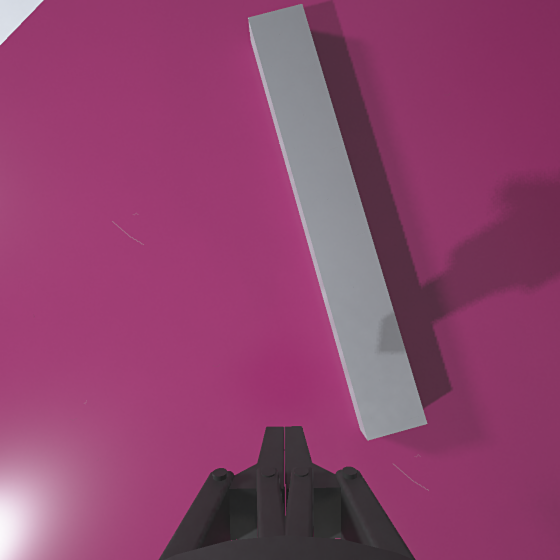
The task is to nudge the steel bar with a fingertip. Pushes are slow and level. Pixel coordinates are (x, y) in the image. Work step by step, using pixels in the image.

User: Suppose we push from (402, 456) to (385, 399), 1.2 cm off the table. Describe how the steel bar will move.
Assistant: Center of mass: (330, 214)
The line of the push goes through the center of mass.
That leaves almost no lever to turn it.
Answer: It slides along with almost no turn.
